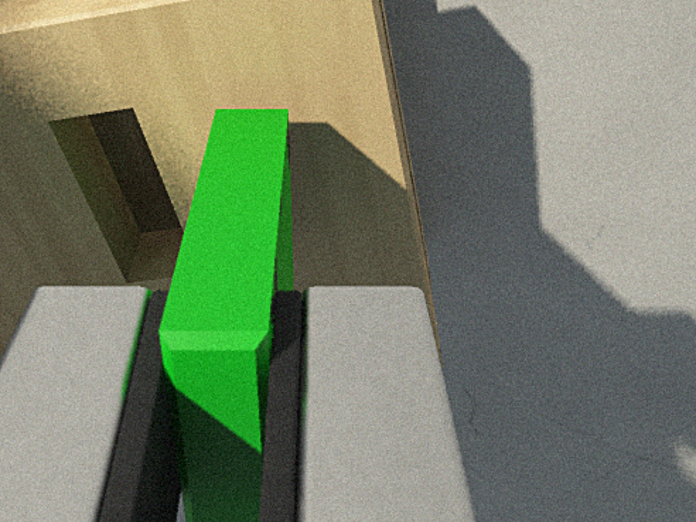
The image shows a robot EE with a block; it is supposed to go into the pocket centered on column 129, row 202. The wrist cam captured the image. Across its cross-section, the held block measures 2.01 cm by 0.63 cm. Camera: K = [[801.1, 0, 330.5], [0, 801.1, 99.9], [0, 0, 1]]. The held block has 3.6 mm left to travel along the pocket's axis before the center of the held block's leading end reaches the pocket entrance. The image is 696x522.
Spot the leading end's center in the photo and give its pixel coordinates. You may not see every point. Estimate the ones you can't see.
(257, 198)

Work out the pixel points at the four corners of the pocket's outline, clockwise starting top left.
(47, 121), (132, 107), (200, 273), (126, 283)

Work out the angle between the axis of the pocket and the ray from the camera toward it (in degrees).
43.6°

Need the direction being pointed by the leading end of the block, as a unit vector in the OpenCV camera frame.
[0.00, -0.48, 0.88]

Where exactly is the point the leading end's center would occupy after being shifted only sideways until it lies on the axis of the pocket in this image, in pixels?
(121, 227)

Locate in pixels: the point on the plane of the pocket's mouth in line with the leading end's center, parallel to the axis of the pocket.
(260, 173)

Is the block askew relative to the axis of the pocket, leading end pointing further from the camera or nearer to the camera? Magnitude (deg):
further, 5.6°

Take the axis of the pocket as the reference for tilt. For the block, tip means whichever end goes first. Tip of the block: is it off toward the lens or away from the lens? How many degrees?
Away from the lens, 5.6°

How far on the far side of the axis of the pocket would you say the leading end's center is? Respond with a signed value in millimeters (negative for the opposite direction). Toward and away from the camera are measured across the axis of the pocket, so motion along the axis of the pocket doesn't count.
-7

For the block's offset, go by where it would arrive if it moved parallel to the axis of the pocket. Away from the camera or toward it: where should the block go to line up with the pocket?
Away from it

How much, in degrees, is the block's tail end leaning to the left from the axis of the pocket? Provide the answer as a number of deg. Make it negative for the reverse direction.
1.4

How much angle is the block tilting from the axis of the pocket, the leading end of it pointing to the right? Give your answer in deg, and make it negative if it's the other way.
1.4

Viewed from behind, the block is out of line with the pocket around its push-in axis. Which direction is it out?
Clockwise

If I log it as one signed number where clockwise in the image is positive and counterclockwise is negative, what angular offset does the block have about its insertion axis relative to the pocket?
11.0°

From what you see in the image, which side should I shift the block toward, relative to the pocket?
The left

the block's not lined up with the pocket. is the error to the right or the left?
to the right

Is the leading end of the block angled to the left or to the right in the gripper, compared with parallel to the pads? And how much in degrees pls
left, 0.1°
